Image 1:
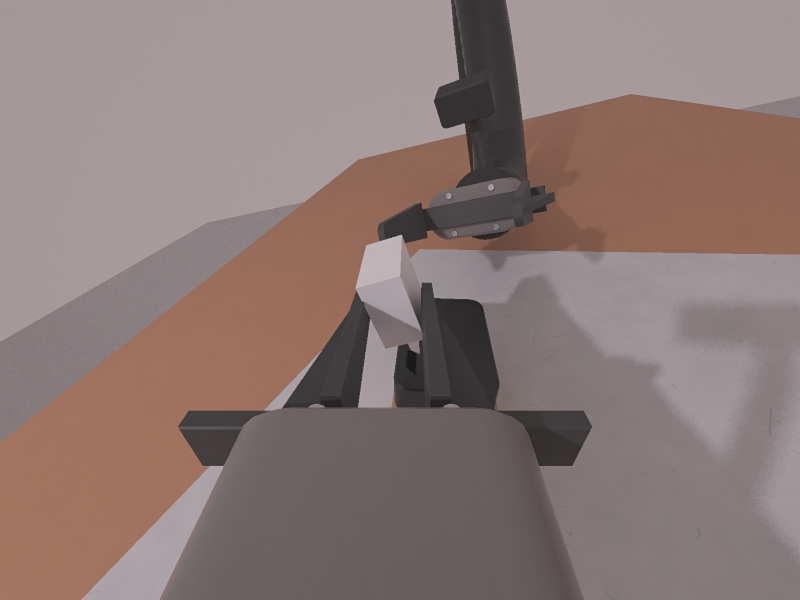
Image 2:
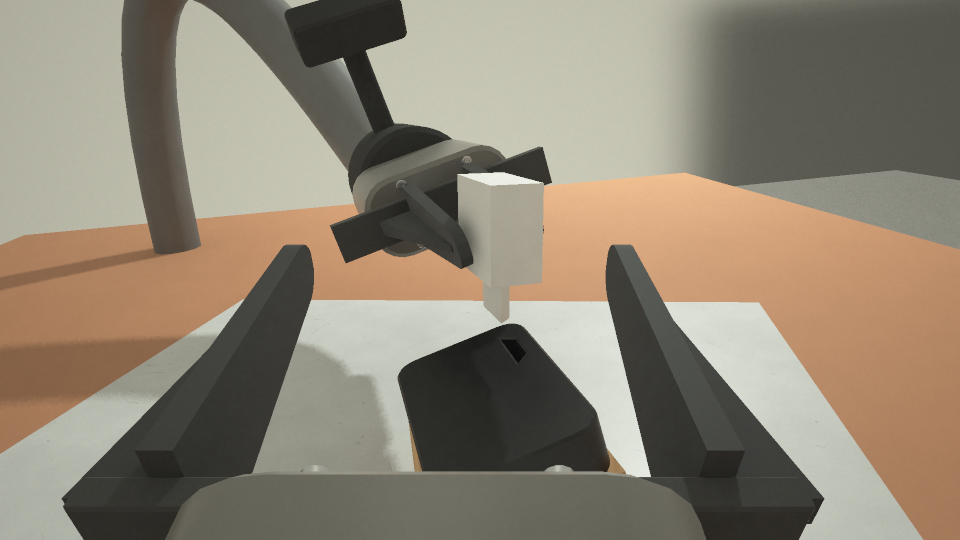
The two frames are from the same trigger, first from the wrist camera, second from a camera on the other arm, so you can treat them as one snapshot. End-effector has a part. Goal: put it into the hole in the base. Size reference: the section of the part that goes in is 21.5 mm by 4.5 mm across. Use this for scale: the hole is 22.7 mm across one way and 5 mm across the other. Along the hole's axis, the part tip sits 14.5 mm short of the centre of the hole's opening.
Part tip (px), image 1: [415, 341]
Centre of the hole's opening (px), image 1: [411, 358]
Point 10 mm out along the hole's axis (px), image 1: [411, 344]
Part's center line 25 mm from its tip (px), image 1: [400, 304]
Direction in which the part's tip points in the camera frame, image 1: [0.30, 0.78, 0.54]
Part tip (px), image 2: [497, 314]
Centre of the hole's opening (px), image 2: [514, 346]
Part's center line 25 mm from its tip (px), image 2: [497, 250]
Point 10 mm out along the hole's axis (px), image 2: [507, 324]
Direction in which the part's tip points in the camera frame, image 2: [0.01, 0.97, 0.26]
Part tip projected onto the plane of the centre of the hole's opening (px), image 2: [508, 346]
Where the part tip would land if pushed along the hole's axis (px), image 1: [414, 361]
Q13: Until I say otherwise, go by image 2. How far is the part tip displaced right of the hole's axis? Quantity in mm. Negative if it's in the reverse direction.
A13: -2.2
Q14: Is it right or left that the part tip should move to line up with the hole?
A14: Right
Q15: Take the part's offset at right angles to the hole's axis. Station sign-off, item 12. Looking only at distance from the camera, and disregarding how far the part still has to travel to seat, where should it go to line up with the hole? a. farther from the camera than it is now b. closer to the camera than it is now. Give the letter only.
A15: b
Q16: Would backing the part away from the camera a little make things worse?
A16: Yes
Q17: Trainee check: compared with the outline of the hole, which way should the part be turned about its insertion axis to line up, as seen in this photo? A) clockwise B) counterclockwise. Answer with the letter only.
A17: A
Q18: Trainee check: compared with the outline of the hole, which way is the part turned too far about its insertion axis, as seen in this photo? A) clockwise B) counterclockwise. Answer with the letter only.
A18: B
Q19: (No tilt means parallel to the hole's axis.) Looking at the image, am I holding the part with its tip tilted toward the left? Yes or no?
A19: Yes
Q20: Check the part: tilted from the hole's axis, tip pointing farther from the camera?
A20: No
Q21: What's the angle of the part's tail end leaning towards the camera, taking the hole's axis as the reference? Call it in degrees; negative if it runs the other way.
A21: -5
